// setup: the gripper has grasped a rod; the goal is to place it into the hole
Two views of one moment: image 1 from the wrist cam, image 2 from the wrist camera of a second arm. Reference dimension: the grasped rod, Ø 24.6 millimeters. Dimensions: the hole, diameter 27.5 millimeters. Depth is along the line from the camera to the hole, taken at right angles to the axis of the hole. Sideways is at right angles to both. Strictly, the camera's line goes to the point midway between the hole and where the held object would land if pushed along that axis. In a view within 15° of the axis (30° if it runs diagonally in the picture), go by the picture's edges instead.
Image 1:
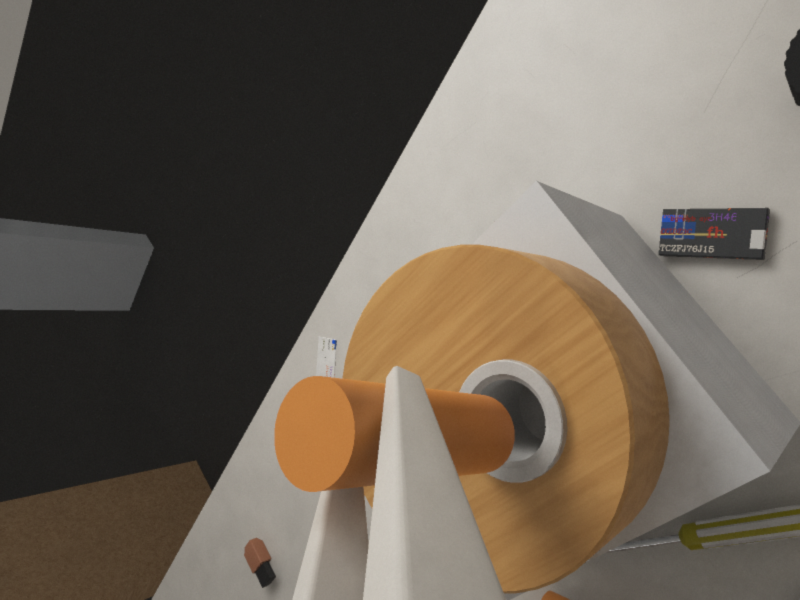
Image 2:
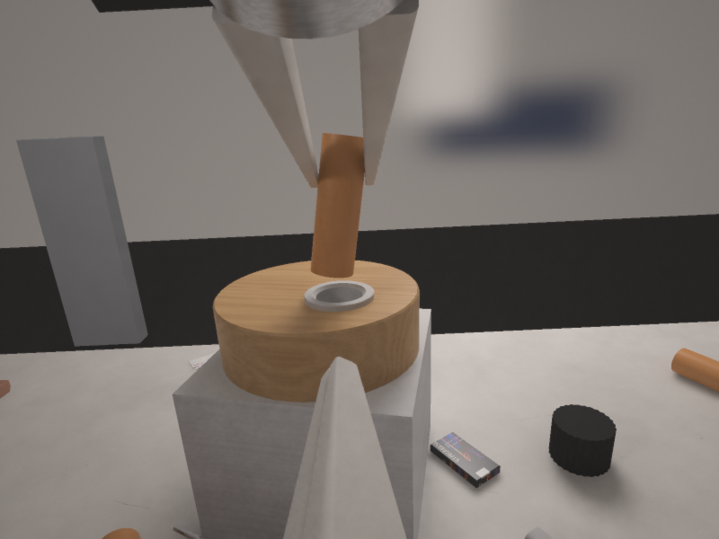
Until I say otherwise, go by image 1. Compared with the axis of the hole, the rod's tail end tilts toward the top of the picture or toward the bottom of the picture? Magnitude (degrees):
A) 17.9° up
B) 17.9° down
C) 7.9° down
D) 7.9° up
D

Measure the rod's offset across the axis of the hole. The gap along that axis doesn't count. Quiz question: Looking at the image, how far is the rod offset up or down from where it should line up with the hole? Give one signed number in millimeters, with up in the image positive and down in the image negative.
-1.5 mm

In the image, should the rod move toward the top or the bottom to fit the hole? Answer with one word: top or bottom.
top

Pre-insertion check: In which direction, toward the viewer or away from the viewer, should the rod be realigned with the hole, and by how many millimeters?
Toward the viewer, 2.9 mm

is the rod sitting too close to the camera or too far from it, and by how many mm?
too far from the camera, 2.9 mm

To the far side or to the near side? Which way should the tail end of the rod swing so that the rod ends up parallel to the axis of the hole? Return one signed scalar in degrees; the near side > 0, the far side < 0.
-6.0

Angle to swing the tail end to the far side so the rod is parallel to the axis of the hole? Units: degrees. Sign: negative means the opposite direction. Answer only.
6.0
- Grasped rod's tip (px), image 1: (479, 433)
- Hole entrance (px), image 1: (505, 420)
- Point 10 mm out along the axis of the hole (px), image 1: (489, 425)
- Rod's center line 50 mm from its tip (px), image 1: (383, 432)
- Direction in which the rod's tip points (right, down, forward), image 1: [0.60, 0.19, 0.78]
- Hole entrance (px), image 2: (339, 292)
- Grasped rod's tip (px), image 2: (332, 271)
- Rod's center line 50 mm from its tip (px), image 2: (340, 183)
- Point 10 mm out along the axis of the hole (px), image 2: (338, 276)
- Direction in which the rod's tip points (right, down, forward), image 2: [-0.11, 0.96, 0.26]
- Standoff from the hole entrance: 12.7 mm
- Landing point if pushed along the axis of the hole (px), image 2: (333, 292)
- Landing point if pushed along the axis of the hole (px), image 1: (499, 427)
